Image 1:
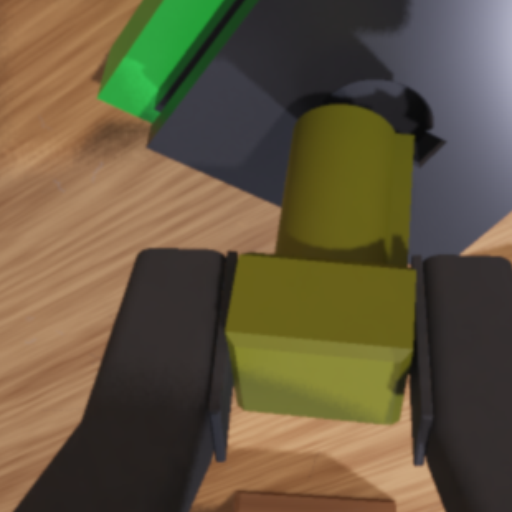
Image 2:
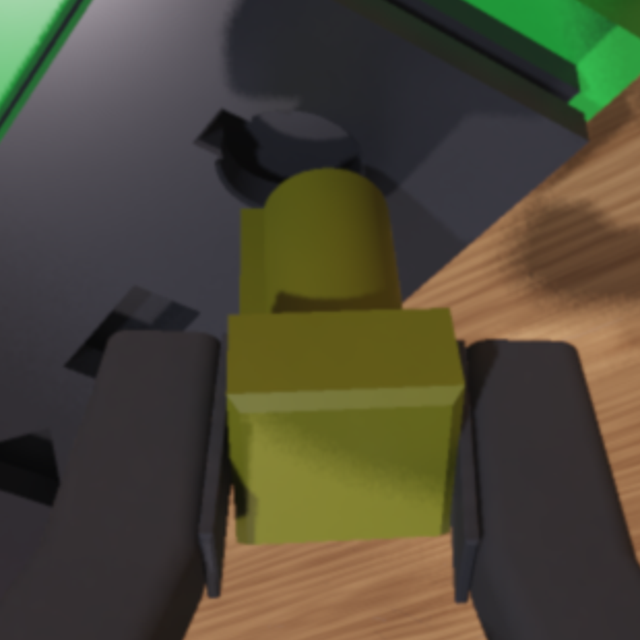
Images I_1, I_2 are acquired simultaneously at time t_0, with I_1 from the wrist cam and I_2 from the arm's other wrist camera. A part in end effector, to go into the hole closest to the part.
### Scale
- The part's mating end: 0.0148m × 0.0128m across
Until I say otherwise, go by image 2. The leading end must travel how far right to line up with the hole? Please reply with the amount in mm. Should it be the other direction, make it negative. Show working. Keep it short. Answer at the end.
Leading end at (325, 216), hole at (290, 166)
Gap along the axis ≈ 4.6 mm
Pushed straight in, it lands at (327, 184)
Its miss has a component of 38.3 px right
Scale that way ≈ 9.73 px/mm
Offset = 38.3 / 9.73 = 3.9 mm
So: -3.9
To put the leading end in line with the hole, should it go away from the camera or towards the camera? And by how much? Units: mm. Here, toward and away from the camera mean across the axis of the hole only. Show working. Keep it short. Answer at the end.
Image 2: leading end at (325, 216), hole at (290, 166)
Image 1: leading end at (344, 135), hole at (373, 125)
Let g be the gap along the axis, d the offset away from image 2's camera, and s the offset to the right in image 2
s ≈ 3.9 mm
In image 2 it looks 4.8 mm out along the axis: 0.71 g + 0.7 d - 0.02 s = 4.8
In image 1 it looks 1.1 mm out along the axis: 0.69 g - 0.72 d - 0.1 s = 1.1
Solving: g = 4.6 mm, d = 2.3 mm
So: 2.3 mm towards
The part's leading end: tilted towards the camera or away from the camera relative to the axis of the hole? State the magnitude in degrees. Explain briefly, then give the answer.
Leading end at (325, 216)
30 mm back along its center line: (343, 452)
If it were straight, that would be at (310, 485)
The difference has a component of 29.9 px towards the camera
At about 6.46 px/mm, that's 29.9 / 6.46 = 4.6 mm
Its rear end leans asin(4.6 / 30) = 9° that way, so its leading end points away from the camera
So: 9 deg away
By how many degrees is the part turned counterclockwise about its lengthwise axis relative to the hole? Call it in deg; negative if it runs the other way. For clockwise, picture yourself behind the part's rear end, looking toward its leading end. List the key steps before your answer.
Across its leading end, its midline runs from (251, 219) to (398, 214)
Matched to the hole, that would run from (262, 187) to (385, 245)
So it's rolled about 33° counterclockwise
So: 33
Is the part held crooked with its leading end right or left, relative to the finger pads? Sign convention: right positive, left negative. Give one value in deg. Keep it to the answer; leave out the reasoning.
-4
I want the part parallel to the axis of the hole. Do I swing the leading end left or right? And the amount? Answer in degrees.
5 deg right
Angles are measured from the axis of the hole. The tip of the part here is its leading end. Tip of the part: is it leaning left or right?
Left.
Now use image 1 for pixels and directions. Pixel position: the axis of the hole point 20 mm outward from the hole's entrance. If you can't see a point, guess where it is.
(379, 246)
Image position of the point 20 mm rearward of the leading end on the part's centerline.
(329, 279)
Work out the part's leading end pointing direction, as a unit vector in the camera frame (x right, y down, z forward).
[0.10, -0.77, 0.64]
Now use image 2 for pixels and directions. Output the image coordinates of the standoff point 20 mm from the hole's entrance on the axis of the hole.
(276, 323)
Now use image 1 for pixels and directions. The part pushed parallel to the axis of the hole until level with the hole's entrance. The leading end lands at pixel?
(344, 110)
